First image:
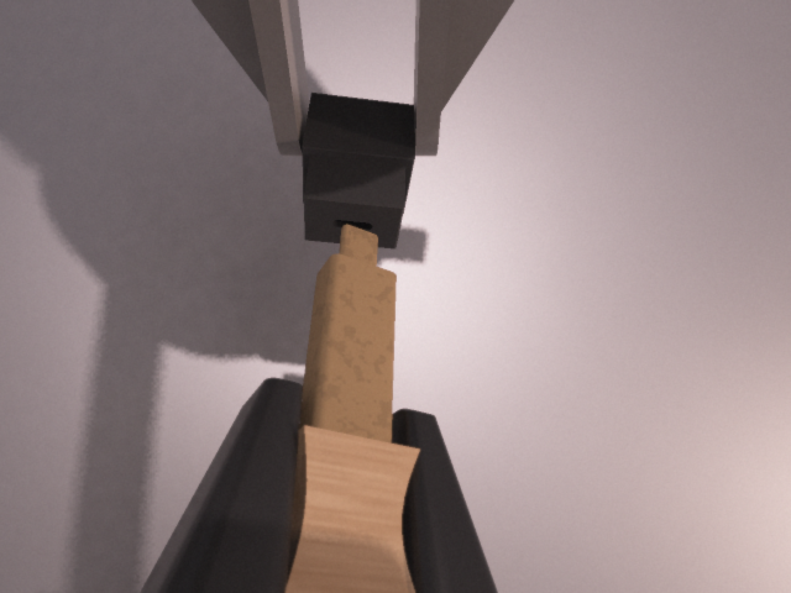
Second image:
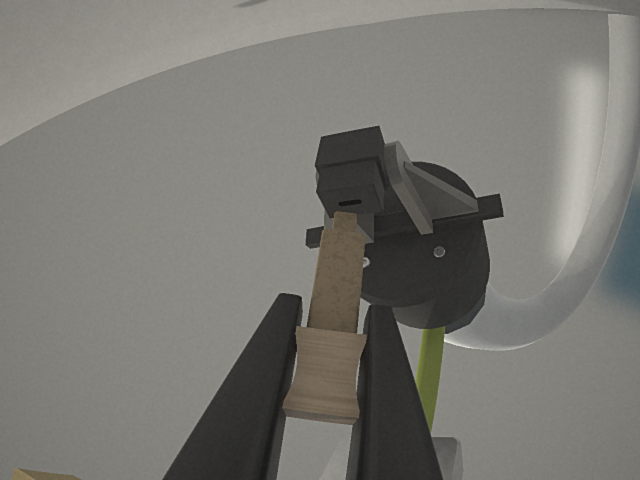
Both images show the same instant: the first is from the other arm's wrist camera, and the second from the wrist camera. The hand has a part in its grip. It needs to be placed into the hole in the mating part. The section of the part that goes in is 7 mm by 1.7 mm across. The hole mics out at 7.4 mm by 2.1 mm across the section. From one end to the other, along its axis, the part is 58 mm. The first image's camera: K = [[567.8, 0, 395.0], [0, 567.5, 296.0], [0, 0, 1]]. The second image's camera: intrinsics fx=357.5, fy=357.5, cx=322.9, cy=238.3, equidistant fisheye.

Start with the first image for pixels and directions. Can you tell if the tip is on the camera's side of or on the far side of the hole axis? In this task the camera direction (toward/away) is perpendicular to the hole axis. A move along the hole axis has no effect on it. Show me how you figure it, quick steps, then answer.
The first image: tip at [360, 232], hole at [352, 225]
The second image: tip at [346, 214], hole at [350, 202]
Let g be the gap along the axis, d the offset away from the first image's camera, and s the offset to the right in the first image
s ≈ 1.5 mm
In the first image it looks 1.1 mm out along the axis: 0.76 g + 0.65 d - 0.01 s = 1.1
In the second image it looks 3.5 mm out along the axis: 0.74 g - 0.62 d + 0.24 s = 3.5
Solving: g = 2.9 mm, d = -1.6 mm
So: Camera's side
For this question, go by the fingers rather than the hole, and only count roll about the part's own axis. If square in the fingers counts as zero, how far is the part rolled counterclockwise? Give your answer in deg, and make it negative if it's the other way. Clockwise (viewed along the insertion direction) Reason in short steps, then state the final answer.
Across its tip, its midline runs from [342, 225] to [377, 238]
Square in the fingers, that would run from [342, 225] to [377, 238]
So it's rolled about 0°
So: 0
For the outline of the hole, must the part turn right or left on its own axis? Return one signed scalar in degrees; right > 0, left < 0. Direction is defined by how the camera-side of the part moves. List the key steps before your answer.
Across its tip, its midline runs from [342, 225] to [377, 238]
Matched to the hole, that would run from [340, 230] to [379, 234]
So it's rolled about 21° right
So: -21
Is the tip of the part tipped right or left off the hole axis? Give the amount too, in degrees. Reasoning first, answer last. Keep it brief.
Tip at [360, 232]
50 mm back along its center line: [336, 531]
If it were straight, that would be at [336, 531]
The difference has a component of 0.0 px left
At about 7.78 px/mm, that's 0.0 / 7.78 = 0.0 mm
Its rear end leans asin(0.0 / 50) = 0° that way
So: 0°
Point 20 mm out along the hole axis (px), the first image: [344, 319]
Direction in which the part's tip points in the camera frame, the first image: [0.03, -0.83, 0.55]
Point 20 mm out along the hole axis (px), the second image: [343, 258]
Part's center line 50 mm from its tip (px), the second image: [324, 382]
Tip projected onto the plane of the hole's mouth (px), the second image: [347, 207]
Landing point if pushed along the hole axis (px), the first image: [361, 220]
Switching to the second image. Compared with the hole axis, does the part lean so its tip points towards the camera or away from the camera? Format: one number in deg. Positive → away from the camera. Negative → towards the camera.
0
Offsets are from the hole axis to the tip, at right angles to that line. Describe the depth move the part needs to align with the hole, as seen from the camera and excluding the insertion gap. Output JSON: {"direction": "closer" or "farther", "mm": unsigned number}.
{"direction": "closer", "mm": 2.1}
